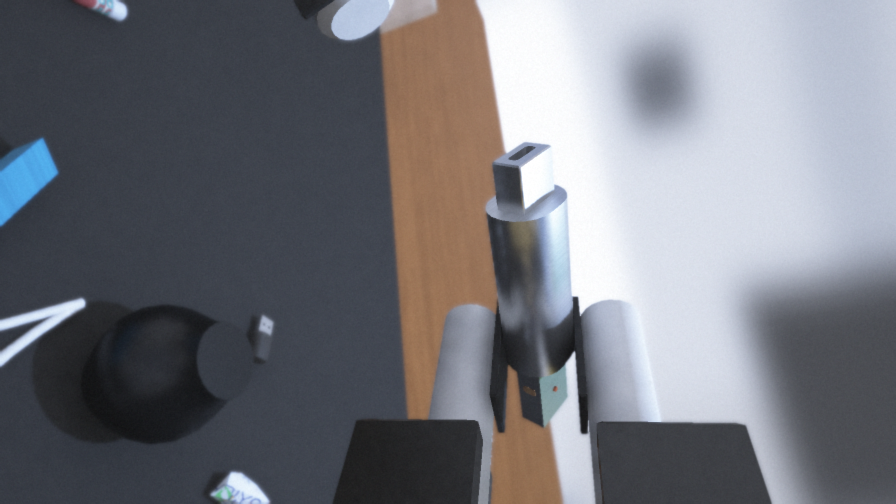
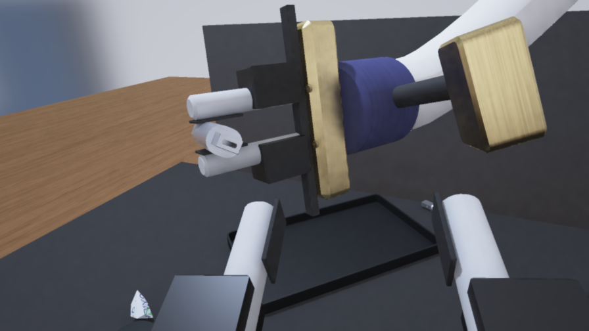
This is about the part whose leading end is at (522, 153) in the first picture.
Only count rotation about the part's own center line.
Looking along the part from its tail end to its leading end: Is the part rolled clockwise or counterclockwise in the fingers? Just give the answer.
counterclockwise
